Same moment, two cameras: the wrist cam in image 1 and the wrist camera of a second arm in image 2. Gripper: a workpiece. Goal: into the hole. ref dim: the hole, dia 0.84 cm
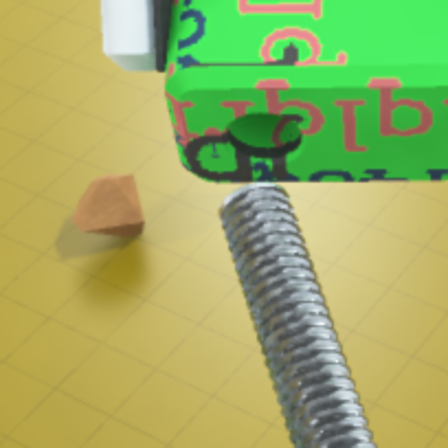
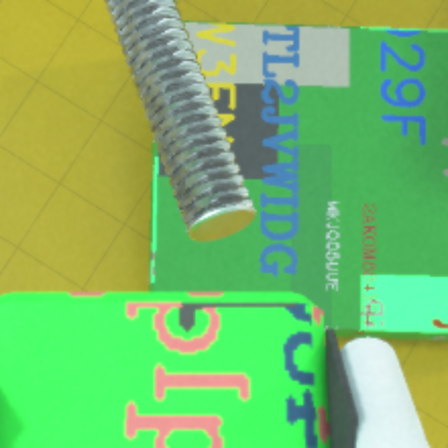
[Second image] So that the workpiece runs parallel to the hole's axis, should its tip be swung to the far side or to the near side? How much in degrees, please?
Near side, 1 degree
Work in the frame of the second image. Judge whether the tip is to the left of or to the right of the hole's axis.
Right
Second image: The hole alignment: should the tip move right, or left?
Left
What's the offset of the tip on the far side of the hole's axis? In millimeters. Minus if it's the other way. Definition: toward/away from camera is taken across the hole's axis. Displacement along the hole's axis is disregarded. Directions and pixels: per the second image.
-2
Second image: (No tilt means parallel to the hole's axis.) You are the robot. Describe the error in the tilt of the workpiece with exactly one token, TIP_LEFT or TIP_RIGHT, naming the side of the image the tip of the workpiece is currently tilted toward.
TIP_RIGHT
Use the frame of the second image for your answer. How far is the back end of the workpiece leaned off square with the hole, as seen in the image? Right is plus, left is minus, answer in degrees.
-18°
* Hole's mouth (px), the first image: (264, 139)
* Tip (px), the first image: (253, 203)
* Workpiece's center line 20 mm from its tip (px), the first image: (305, 360)
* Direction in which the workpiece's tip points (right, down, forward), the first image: [-0.30, -0.84, 0.45]
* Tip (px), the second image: (222, 225)
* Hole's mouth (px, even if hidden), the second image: (217, 319)
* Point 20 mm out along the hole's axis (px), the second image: (213, 149)
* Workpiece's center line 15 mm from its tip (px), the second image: (179, 107)
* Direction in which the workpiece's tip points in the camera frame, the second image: [0.30, 0.88, -0.37]
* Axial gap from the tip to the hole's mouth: 10 mm
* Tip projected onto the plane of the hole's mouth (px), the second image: (225, 314)
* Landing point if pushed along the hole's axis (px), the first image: (256, 128)
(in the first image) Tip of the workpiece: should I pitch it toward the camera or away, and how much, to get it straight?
Toward, 2°
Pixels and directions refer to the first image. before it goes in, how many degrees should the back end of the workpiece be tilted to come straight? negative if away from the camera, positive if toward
-2°
